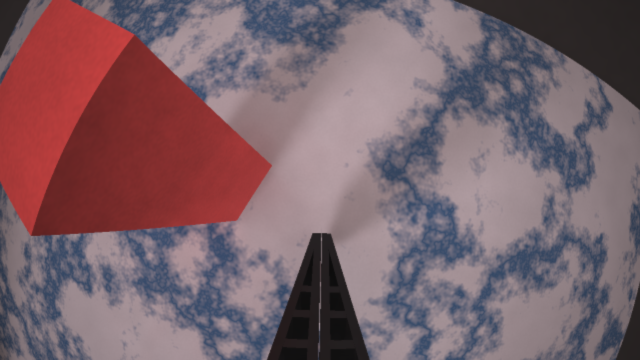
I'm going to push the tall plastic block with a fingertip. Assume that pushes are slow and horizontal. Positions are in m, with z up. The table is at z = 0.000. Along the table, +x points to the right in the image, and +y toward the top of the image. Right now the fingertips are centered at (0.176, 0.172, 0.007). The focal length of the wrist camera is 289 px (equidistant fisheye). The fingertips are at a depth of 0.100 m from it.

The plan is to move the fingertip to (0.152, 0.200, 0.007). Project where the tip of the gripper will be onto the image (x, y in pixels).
(256, 167)

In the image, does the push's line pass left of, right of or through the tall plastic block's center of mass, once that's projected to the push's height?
Right of it

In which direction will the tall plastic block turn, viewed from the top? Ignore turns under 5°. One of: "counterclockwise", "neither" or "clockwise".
counterclockwise
